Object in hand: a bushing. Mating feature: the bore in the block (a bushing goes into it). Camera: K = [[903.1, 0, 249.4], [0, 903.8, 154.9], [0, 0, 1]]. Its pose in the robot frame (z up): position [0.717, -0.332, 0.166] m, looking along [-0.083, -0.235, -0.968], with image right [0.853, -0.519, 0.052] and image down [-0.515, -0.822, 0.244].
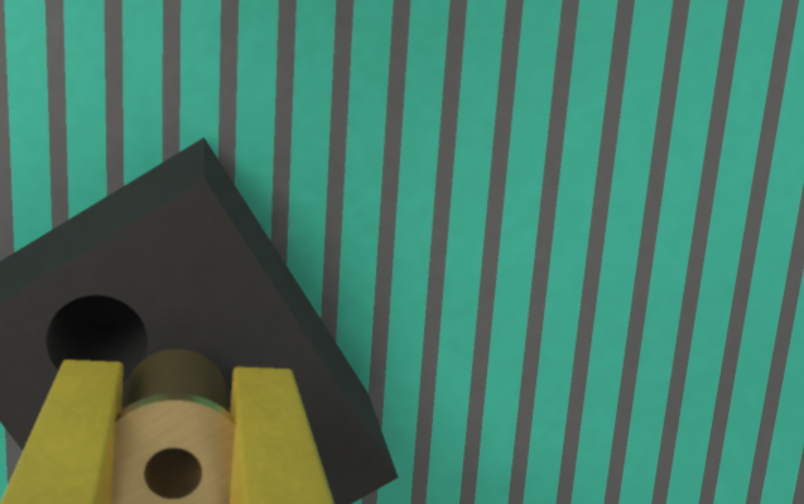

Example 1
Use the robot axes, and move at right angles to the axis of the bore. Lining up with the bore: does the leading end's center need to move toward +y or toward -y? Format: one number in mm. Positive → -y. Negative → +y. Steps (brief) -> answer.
Move to the right ≈ -13.7 mm, along [0.76, -0.65, 0.00]
Move away from the viewer ≈ -4.2 mm, along [-0.65, -0.76, 0.00]
y: -13.7 × -0.65 + -4.2 × -0.76 = 12.1 mm
Answer: -12.1

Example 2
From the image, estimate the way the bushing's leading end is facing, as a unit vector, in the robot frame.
[-0.01, 0.00, -1.00]

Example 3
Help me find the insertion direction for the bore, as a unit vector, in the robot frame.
[0.00, 0.00, -1.00]

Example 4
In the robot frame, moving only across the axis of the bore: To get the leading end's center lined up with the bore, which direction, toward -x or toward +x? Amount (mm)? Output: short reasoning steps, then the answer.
Move to the right ≈ -13.7 mm, along [0.76, -0.65, 0.00]
Move away from the viewer ≈ -4.2 mm, along [-0.65, -0.76, 0.00]
x: -13.7 × 0.76 + -4.2 × -0.65 = -7.7 mm
Answer: 7.7 mm -x

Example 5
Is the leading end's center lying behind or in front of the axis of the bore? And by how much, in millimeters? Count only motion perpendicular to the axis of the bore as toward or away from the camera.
4.2 mm behind

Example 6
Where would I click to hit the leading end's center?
x=176, y=396

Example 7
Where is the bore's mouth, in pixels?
x=97, y=342

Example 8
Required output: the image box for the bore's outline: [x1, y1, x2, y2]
[46, 295, 147, 387]

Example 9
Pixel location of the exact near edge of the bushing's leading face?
x=183, y=349

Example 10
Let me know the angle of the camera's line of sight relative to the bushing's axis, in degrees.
28

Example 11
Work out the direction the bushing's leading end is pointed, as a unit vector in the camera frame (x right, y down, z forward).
[-0.06, -0.23, 0.97]

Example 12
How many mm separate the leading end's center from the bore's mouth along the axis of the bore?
6.7 mm

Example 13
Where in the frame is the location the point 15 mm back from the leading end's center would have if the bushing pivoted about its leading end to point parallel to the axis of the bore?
x=173, y=449

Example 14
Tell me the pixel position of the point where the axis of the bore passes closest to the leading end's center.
x=92, y=361

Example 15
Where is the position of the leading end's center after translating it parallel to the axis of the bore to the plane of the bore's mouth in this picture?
x=177, y=375
